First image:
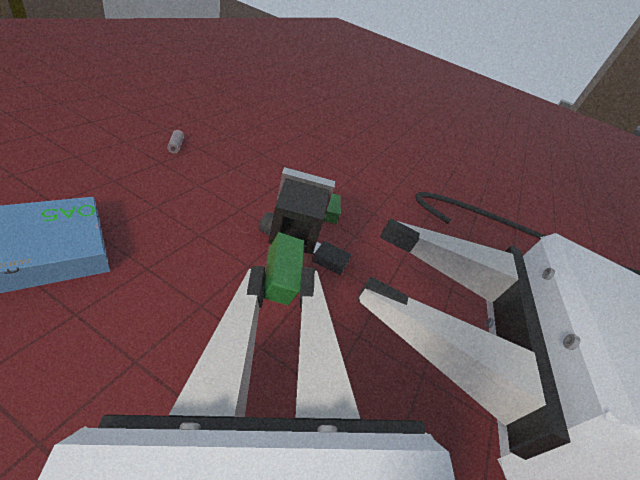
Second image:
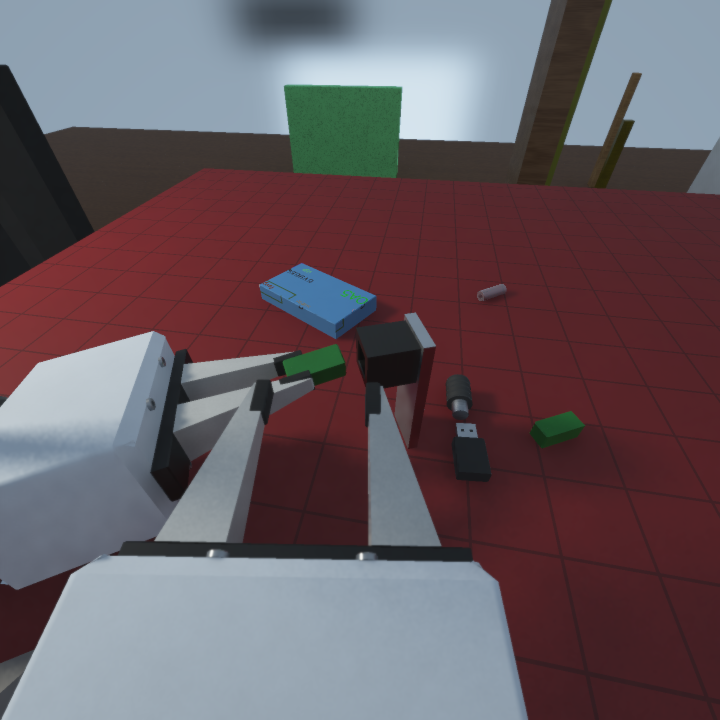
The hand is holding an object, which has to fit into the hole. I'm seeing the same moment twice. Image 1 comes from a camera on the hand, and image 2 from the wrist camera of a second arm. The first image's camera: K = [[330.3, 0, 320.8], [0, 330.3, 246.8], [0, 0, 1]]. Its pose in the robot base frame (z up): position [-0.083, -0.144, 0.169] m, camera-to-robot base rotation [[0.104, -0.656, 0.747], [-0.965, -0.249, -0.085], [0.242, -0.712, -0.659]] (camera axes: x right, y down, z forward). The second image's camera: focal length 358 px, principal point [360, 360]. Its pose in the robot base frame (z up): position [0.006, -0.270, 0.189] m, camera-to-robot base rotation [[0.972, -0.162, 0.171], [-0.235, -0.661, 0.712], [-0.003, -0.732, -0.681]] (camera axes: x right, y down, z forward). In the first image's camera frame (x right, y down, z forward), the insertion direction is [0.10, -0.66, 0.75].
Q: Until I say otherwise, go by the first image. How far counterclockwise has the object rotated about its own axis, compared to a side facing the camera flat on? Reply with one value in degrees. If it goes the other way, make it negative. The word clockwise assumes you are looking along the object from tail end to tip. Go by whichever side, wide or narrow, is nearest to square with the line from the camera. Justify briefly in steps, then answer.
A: Across its tip, its midline runs from [275, 239] to [297, 247]
Square to the camera, that would run from [274, 242] to [298, 244]
So it's rolled about 18° clockwise
Final answer: -18
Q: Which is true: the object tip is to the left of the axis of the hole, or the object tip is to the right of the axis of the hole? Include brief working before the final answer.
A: Tip at [286, 243], hole at [294, 232]
Gap along the axis ≈ 9.2 mm
Pushed straight in, it lands at [290, 230]
Its miss has a component of 5.0 px left
Scale that way ≈ 2.12 px/mm
Offset = 5.0 / 2.12 = 2.4 mm
Final answer: left
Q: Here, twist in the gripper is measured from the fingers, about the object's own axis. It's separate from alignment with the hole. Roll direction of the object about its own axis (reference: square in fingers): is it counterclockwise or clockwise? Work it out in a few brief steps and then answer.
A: Across its tip, its midline runs from [275, 239] to [297, 247]
Square in the fingers, that would run from [274, 243] to [298, 243]
So it's rolled about 25° clockwise
Final answer: clockwise
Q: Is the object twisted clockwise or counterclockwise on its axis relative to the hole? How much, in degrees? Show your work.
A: Across its tip, its midline runs from [275, 239] to [297, 247]
Matched to the hole, that would run from [274, 241] to [297, 245]
So it's rolled about 13° clockwise
Final answer: 13° clockwise
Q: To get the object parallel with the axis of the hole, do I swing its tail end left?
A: yes
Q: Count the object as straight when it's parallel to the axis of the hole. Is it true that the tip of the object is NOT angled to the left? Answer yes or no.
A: no
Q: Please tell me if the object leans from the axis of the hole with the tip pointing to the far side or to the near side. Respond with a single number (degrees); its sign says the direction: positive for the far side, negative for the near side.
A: -5
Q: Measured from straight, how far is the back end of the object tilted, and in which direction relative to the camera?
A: 5°, away from the camera
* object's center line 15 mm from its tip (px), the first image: [283, 269]
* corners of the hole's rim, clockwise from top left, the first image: [283, 217], [312, 224], [305, 245], [278, 238]
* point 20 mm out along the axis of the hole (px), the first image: [287, 261]
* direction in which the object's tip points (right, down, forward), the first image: [0.01, -0.74, 0.67]
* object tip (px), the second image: [342, 359]
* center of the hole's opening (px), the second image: [361, 359]
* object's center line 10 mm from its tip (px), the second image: [323, 365]
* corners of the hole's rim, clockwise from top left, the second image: [358, 340], [364, 358], [364, 378], [358, 360]
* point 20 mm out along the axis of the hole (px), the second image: [321, 366]
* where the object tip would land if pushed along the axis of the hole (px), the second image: [360, 356]
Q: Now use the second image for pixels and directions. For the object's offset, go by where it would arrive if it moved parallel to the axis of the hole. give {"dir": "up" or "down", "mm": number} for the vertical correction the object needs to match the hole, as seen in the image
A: {"dir": "down", "mm": 1.6}
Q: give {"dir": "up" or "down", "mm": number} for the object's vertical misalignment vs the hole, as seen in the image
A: {"dir": "up", "mm": 1.6}
